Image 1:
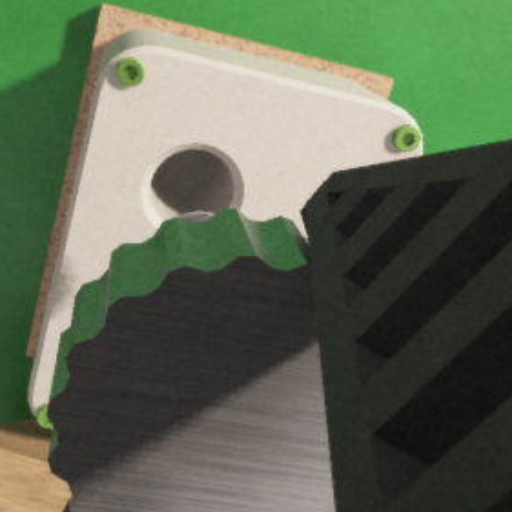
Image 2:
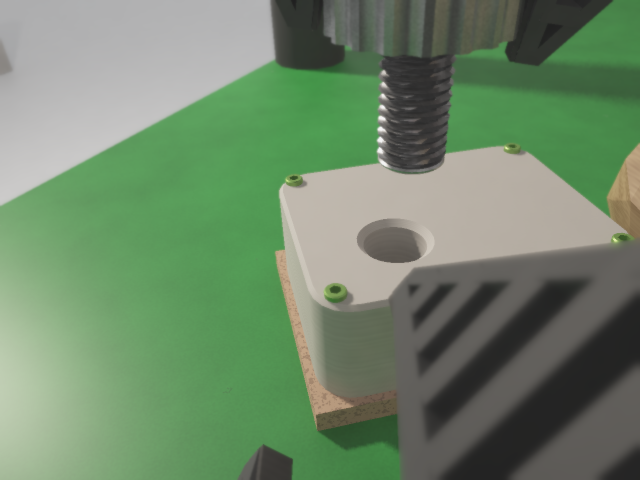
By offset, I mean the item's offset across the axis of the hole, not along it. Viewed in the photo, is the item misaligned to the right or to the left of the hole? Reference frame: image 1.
Left
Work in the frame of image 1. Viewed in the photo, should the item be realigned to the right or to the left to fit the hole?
Right
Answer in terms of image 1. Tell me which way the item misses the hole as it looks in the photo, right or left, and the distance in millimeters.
Left, 2.1 millimeters
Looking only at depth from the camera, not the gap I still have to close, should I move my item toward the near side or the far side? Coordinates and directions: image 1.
Toward the near side.
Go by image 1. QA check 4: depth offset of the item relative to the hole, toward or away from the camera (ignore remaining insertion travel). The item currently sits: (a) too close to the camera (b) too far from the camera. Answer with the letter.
b
